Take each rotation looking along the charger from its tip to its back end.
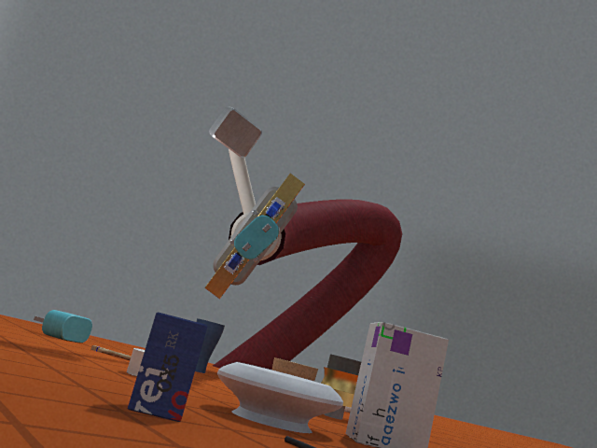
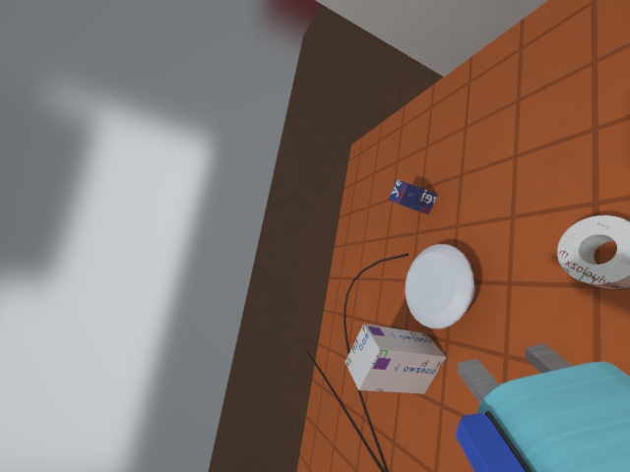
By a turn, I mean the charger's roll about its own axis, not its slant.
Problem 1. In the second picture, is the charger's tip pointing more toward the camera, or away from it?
away
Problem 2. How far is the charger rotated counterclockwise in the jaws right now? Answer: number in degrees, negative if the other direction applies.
-10
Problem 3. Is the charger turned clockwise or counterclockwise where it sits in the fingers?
clockwise
